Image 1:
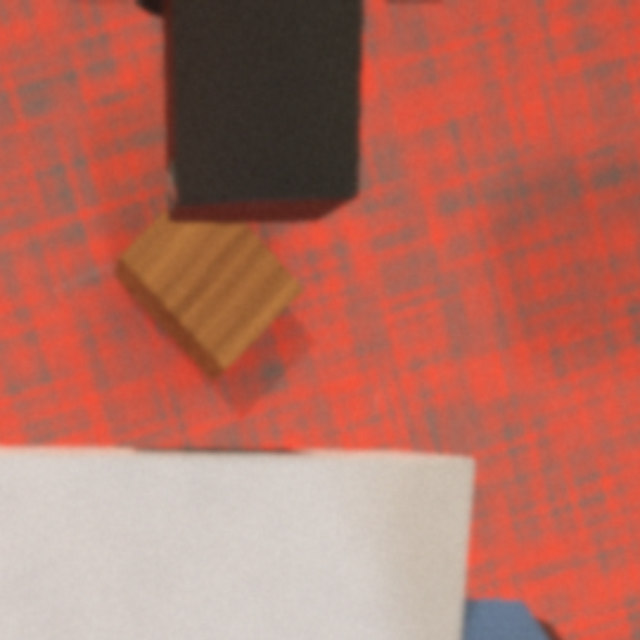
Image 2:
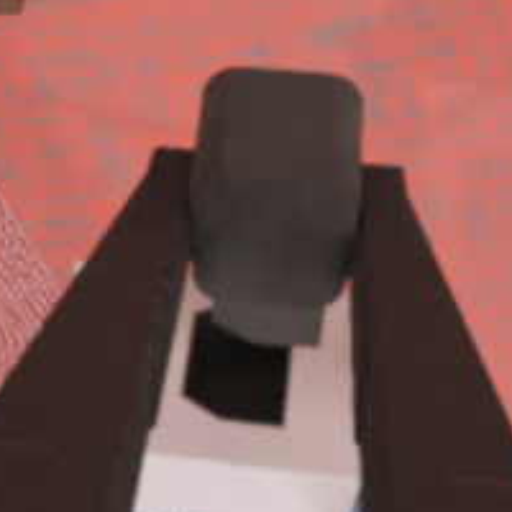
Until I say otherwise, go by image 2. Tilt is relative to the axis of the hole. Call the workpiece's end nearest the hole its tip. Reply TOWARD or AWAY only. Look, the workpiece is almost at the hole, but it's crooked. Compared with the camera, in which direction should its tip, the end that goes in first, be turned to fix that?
TOWARD

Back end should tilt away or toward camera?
away

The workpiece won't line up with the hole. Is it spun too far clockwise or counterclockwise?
It's spun 2° too far counterclockwise.

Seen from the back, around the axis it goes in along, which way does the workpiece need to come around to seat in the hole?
Clockwise

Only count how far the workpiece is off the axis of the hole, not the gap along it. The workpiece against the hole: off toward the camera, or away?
away

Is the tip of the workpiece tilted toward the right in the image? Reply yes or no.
yes

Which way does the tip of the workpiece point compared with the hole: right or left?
Right

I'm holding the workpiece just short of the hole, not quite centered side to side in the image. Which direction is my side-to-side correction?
Leftward.

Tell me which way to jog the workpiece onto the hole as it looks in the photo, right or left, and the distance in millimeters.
Left, 2.9 millimeters
